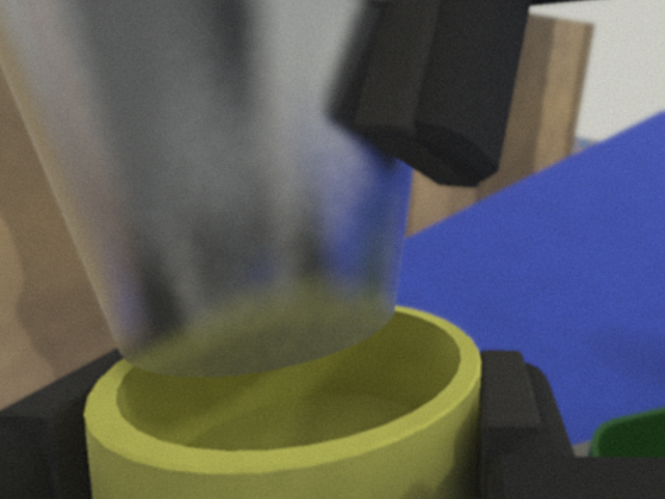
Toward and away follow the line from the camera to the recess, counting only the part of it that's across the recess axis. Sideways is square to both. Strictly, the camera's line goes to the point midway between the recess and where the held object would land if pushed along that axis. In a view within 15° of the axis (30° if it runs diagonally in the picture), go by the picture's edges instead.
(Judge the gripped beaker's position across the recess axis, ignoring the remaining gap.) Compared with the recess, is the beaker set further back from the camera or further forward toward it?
Further back
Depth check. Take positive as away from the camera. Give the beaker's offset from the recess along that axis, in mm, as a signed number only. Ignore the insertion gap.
+13.3
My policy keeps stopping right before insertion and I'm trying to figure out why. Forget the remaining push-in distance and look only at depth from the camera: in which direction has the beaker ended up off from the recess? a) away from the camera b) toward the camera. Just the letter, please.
a
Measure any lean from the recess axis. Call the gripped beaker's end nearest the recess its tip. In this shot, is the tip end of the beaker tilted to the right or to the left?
It's tilted to the right.
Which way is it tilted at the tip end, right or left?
right
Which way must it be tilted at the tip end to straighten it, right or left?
left
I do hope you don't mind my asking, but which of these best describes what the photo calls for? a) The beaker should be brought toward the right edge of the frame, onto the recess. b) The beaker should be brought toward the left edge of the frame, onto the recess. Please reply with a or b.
a
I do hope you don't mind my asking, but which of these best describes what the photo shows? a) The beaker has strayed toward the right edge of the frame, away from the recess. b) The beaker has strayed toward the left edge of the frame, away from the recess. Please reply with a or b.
b
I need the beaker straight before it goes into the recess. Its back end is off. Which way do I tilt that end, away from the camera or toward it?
Away from the camera.
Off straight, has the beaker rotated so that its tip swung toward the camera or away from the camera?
Away from the camera
